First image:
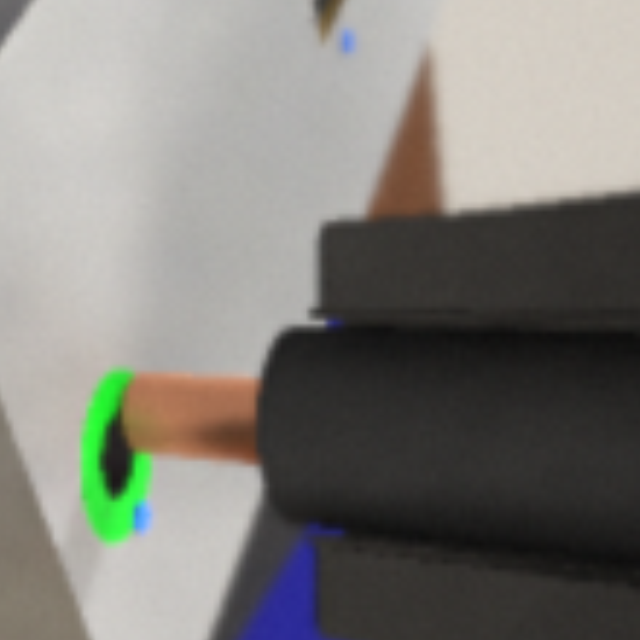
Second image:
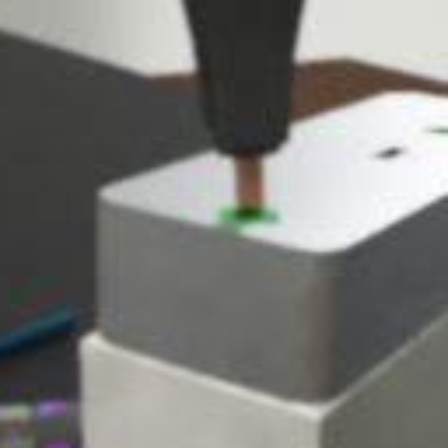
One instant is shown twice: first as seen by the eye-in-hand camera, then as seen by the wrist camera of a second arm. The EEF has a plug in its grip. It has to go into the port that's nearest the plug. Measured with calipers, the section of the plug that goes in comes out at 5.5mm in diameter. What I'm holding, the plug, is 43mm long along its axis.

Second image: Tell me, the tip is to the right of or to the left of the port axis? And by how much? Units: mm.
0.4 mm right
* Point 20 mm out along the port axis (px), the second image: (253, 107)
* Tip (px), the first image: (131, 412)
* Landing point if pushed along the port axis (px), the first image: (126, 411)

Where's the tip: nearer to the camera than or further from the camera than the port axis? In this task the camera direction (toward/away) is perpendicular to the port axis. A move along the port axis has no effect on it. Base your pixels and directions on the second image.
Further

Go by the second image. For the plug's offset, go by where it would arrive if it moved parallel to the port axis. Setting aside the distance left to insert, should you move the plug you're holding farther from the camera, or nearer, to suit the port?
Nearer
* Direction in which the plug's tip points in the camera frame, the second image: [0.01, 0.97, 0.26]
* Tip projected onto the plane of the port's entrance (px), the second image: (250, 209)
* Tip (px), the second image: (250, 208)
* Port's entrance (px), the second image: (247, 214)

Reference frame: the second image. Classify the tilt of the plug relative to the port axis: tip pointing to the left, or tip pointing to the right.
Right
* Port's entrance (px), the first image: (117, 455)
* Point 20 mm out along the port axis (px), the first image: (452, 494)
